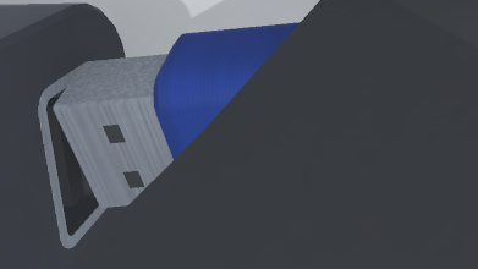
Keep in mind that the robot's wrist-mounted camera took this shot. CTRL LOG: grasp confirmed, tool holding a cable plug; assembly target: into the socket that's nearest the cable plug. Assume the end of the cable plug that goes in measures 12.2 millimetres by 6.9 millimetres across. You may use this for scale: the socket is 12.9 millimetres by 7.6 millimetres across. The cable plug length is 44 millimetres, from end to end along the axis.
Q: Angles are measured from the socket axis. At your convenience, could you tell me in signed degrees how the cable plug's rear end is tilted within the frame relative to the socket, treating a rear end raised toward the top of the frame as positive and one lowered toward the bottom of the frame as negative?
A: +4.2°
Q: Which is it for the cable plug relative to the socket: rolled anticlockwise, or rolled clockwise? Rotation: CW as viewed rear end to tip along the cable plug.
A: Anticlockwise
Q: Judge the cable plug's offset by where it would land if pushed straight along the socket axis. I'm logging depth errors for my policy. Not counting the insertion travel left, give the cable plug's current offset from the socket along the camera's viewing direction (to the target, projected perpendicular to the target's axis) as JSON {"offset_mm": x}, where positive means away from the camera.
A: {"offset_mm": 0.6}
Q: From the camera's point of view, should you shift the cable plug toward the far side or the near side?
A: The near side
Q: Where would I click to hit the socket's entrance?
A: [79, 152]
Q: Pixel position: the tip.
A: [92, 135]
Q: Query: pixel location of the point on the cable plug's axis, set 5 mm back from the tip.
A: [145, 130]
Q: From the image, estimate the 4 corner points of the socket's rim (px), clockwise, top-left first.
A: [44, 102], [90, 70], [109, 193], [68, 240]
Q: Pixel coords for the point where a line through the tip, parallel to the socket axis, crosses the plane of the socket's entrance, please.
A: [84, 135]
